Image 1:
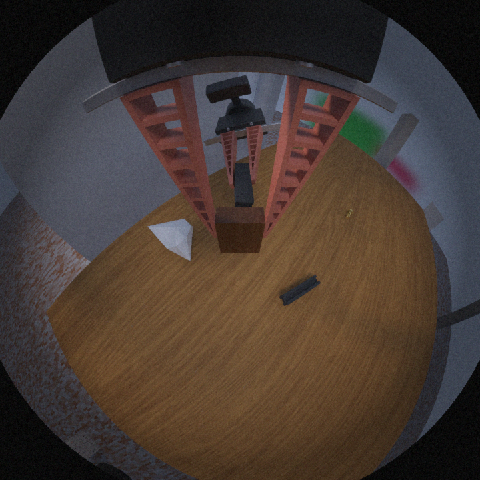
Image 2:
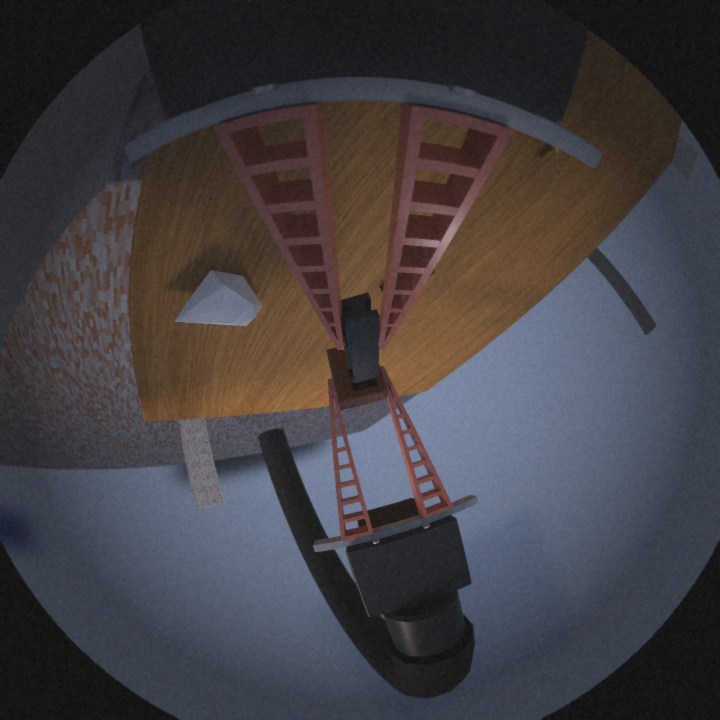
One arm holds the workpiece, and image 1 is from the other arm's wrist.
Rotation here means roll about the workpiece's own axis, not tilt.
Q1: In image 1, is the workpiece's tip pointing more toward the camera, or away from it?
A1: toward
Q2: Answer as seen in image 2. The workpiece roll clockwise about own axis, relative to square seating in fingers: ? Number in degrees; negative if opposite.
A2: -19
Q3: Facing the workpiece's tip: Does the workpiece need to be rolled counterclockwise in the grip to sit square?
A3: yes
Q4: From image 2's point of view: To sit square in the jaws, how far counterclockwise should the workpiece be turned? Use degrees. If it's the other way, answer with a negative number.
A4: -19
